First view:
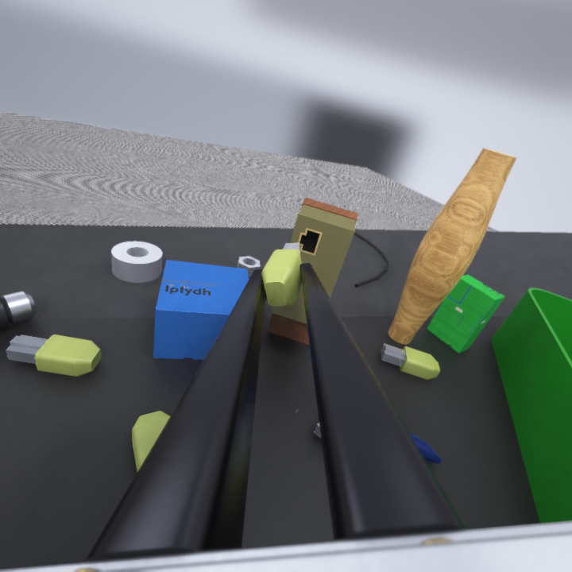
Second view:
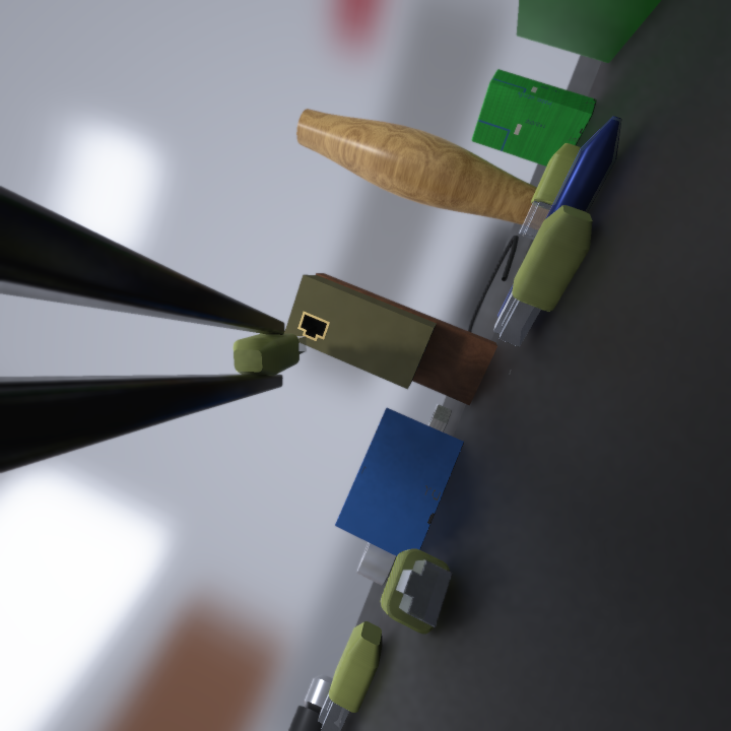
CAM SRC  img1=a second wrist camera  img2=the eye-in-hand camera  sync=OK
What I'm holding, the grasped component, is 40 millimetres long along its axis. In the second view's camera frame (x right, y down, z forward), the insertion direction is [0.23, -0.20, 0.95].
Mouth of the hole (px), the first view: (310, 241)
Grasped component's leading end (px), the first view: (293, 253)
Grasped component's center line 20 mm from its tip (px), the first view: (285, 271)
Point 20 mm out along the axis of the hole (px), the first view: (305, 256)
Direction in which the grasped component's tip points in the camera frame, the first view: [0.19, -0.47, 0.86]
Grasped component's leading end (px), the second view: (293, 343)
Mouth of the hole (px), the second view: (313, 325)
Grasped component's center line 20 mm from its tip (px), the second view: (273, 350)
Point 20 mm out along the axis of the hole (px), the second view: (297, 330)
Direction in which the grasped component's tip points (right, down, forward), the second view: [0.23, -0.20, 0.95]
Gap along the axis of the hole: 20.5 mm
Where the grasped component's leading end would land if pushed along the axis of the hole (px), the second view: (310, 336)
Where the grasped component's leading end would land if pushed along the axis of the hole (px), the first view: (300, 239)

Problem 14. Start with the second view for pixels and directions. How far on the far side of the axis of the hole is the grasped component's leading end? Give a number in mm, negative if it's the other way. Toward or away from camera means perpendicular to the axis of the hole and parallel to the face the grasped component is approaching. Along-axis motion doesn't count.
+3.5

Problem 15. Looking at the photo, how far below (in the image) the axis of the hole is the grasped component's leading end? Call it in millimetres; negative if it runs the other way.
+4.6

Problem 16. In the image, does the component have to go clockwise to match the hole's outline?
Yes.

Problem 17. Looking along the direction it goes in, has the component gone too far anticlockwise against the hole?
Yes
